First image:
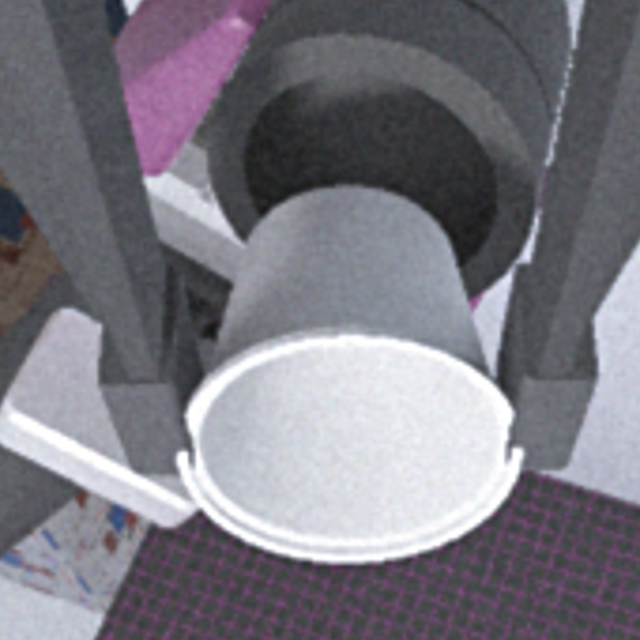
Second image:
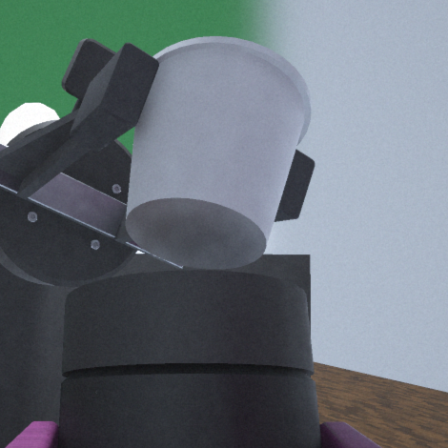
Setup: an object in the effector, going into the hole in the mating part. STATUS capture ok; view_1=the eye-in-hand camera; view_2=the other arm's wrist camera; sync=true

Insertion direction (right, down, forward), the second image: [0.00, 0.95, -0.30]
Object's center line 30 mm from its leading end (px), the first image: [349, 410]
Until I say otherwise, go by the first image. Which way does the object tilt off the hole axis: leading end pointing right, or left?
Left
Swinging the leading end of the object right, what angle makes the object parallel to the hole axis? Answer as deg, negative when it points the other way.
+13
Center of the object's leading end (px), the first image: [347, 272]
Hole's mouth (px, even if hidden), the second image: [183, 304]
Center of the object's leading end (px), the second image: [194, 237]
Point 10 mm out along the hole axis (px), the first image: [354, 226]
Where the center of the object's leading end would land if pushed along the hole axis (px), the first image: [368, 213]
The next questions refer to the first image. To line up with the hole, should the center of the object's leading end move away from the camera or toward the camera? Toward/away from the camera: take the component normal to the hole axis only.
Toward
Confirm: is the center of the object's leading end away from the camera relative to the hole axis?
Yes
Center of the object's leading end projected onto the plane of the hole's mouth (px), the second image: [196, 299]
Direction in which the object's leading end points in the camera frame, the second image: [-0.21, 0.89, -0.40]
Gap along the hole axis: 15.2 mm
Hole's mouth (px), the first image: [368, 188]
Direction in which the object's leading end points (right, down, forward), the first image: [-0.02, -0.76, 0.65]
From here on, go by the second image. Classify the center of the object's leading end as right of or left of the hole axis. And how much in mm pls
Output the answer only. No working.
Right, 2.9 mm
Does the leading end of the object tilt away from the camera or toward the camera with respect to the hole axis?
Toward
